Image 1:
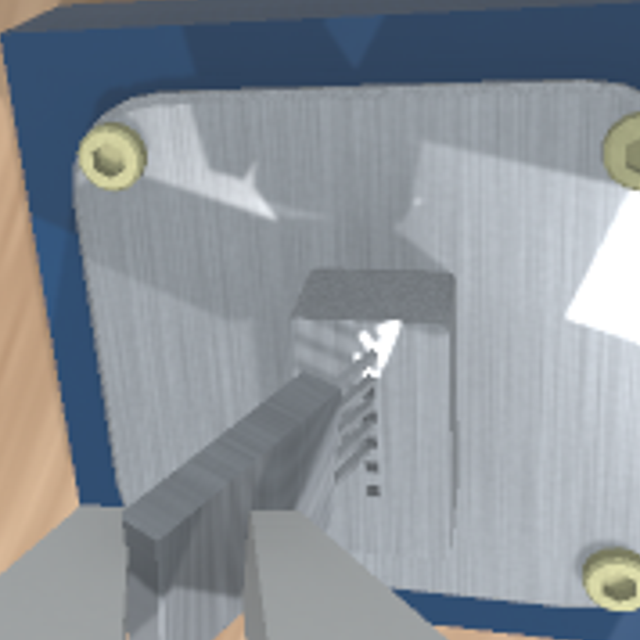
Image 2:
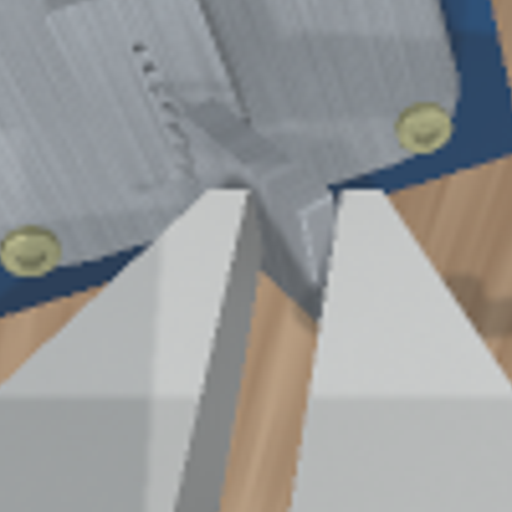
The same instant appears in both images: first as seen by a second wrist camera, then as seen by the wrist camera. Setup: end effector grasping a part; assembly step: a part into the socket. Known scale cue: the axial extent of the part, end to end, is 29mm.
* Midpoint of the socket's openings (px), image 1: (370,443)
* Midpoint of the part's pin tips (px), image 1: (370,403)
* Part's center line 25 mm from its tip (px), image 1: (177,573)
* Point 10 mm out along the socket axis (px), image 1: (354,513)
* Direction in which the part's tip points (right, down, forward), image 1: [0.64, -0.36, 0.67]
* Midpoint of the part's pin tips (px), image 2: (170,128)
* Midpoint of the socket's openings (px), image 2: (157,89)
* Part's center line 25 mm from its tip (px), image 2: (308,244)
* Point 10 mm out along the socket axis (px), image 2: (168,152)
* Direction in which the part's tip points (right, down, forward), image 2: [-0.65, -0.46, 0.60]
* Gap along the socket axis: 1 mm
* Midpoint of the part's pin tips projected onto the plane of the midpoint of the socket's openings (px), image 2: (170,123)
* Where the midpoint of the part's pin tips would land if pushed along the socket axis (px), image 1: (371,398)
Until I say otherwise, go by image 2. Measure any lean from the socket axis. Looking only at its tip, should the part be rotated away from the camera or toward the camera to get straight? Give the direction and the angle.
Toward the camera, 6°
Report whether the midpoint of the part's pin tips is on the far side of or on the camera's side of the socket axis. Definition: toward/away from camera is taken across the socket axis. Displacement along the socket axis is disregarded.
Far side
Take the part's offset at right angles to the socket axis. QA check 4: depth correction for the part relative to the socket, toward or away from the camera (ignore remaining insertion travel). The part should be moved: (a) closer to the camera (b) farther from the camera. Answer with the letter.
a
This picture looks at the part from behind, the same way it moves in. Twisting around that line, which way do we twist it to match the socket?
Counterclockwise.
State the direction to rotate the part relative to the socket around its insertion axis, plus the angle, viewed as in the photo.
counterclockwise, 8°
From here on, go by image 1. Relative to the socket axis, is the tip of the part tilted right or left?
Right
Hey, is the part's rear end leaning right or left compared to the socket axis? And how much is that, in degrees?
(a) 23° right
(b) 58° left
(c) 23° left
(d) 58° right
c
